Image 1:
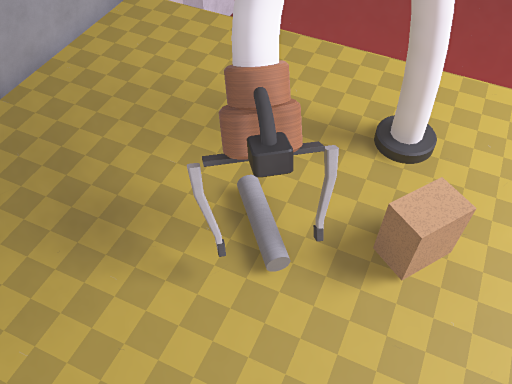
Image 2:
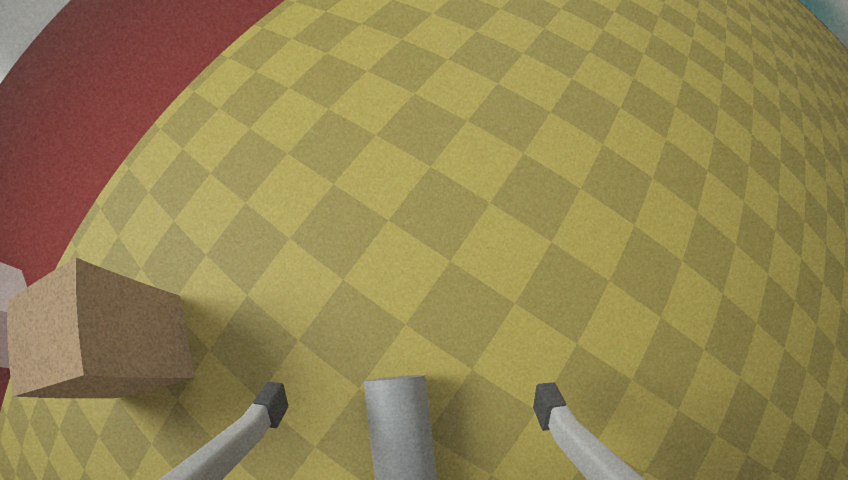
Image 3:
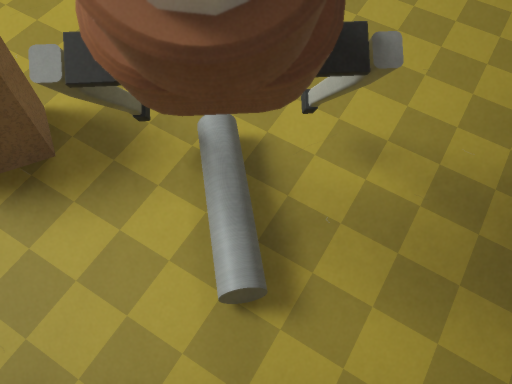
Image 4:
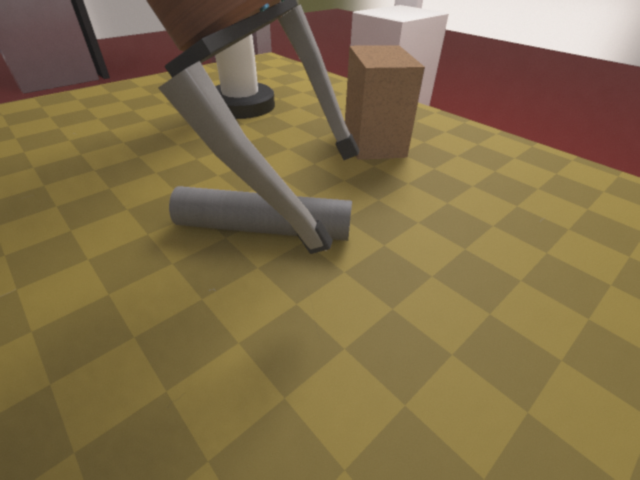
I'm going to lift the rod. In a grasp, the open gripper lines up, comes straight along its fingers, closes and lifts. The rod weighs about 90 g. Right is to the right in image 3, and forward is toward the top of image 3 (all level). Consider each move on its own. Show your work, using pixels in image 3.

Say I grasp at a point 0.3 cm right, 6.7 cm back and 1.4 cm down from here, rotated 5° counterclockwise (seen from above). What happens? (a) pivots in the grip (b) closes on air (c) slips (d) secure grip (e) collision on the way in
Open fingertips: [146, 210] and [308, 189]
Their height above the table: 3.0 cm
Way in: clear.
The fingers overlap it by 0.3 cm from their tips.
They meet a corner or a slope.
That's too steep for friction to hold.
Answer: c

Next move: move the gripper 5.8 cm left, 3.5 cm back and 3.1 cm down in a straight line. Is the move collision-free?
Path of the gripper's tip: [226, 107] to [146, 173]
Height above the table: 4.4 cm to 1.3 cm
After 5.5 cm, a finger hits the rod at [242, 160].
Answer: No
